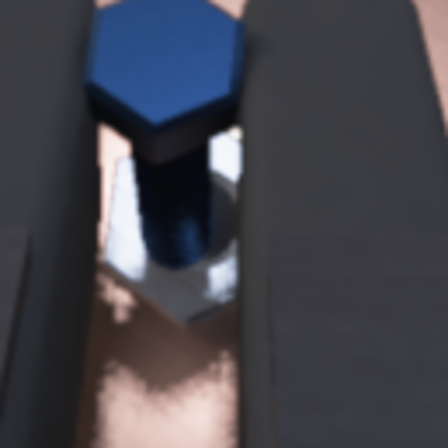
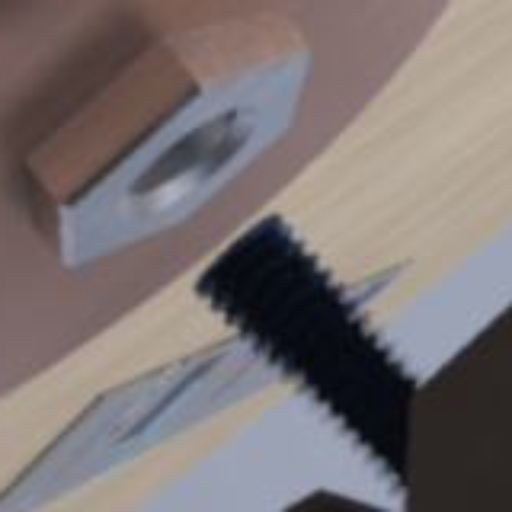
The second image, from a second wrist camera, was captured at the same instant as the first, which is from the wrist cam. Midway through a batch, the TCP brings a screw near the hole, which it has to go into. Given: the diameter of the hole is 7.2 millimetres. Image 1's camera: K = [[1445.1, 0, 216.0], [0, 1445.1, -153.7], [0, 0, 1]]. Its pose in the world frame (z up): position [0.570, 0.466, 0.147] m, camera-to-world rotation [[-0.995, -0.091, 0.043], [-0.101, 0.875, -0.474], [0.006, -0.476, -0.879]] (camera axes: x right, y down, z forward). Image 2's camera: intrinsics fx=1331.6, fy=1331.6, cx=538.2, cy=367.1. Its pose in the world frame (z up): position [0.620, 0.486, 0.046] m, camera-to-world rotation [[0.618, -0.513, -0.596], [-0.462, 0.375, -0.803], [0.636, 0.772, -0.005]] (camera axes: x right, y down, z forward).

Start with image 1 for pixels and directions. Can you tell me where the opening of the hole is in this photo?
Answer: (197, 217)

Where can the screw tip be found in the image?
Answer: (176, 234)

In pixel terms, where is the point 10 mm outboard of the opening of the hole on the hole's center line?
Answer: (196, 184)

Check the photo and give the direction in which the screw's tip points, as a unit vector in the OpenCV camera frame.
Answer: [0.00, 0.56, 0.83]

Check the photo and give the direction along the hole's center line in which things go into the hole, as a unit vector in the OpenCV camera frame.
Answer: [-0.01, 0.48, 0.88]

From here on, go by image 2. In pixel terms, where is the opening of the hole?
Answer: (190, 163)

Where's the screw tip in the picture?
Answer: (235, 251)

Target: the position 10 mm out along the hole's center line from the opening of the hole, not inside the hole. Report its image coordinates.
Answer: (313, 313)

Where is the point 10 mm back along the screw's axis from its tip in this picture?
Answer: (376, 399)

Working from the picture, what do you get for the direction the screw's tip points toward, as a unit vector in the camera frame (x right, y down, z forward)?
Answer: [-0.68, -0.73, -0.06]

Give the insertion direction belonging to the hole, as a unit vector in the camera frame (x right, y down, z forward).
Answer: [-0.64, -0.77, 0.00]

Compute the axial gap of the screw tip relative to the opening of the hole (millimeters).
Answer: 5.6 mm

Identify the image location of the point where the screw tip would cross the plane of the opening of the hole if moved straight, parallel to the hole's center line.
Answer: (162, 162)

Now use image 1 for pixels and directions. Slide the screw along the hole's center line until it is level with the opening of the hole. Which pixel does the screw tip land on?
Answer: (177, 251)

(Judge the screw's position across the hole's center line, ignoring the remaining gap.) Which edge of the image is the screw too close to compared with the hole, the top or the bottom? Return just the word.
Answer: bottom

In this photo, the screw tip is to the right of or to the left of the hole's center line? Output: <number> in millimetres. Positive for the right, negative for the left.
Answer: -1.6

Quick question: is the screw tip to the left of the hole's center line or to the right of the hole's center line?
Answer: Left

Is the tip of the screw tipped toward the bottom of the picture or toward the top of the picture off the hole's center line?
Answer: Down

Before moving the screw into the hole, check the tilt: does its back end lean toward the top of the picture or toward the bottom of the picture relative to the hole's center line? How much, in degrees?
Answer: Up, 5.3°

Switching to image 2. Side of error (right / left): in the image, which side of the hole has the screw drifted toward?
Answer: Left

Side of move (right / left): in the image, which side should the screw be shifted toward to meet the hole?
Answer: Right
